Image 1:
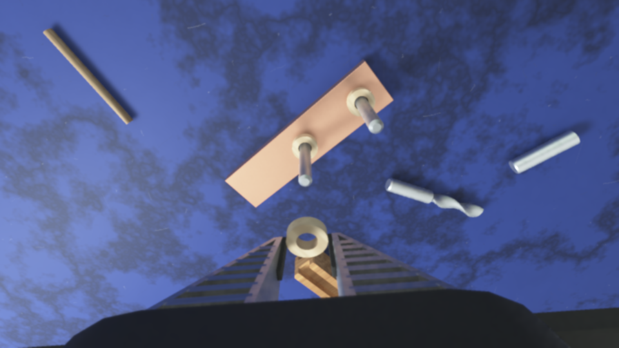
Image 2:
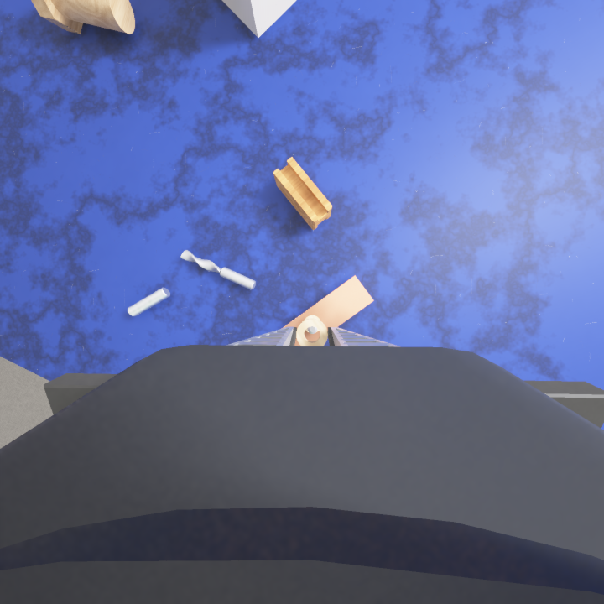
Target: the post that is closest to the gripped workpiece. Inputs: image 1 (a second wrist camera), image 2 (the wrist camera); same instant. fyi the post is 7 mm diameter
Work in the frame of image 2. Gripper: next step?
Shift the gripped workpiece 1.7 mm down in the image. Then slide it straight on.
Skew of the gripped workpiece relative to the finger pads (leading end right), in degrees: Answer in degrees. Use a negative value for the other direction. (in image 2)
0
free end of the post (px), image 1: (305, 182)
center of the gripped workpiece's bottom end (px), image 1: (306, 232)
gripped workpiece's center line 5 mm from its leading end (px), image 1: (307, 241)
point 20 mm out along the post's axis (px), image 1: (305, 203)
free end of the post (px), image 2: (312, 329)
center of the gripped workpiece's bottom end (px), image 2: (312, 333)
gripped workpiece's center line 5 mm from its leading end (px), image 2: (312, 334)
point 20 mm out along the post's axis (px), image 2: (312, 332)
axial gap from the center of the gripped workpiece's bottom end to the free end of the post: 38.2 mm
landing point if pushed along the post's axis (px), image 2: (312, 326)
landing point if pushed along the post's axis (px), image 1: (306, 184)
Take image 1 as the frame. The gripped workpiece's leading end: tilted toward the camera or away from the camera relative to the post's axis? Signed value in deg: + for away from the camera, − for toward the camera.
0
